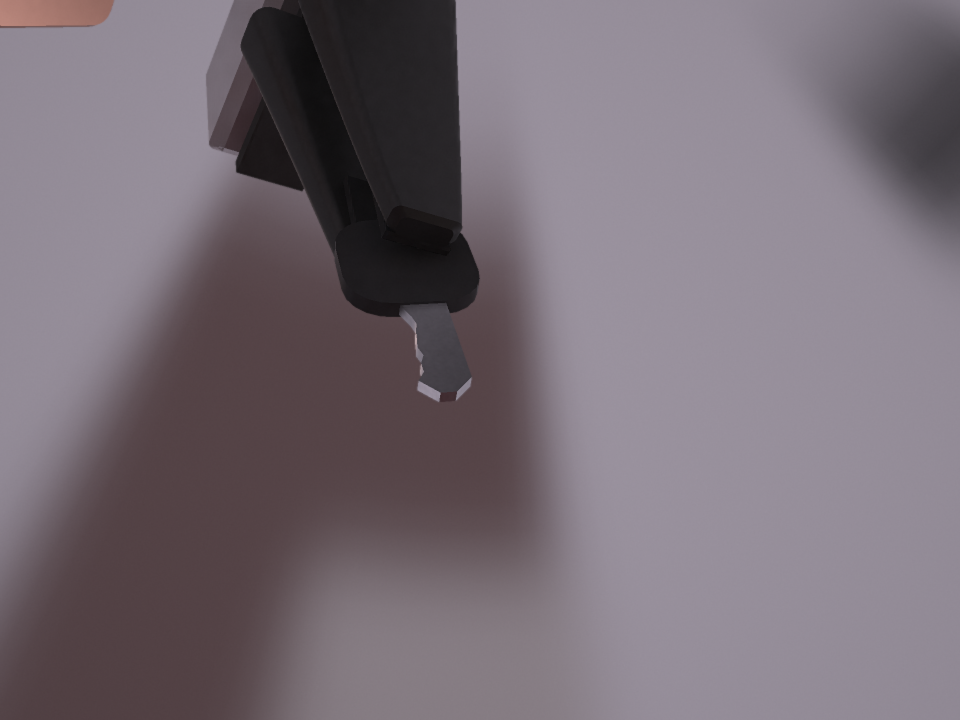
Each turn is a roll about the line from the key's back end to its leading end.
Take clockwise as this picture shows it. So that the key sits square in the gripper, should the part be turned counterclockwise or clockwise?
Clockwise

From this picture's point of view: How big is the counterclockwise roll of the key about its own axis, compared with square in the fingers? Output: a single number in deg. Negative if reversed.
19

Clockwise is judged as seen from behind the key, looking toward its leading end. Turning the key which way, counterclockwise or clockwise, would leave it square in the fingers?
Counterclockwise
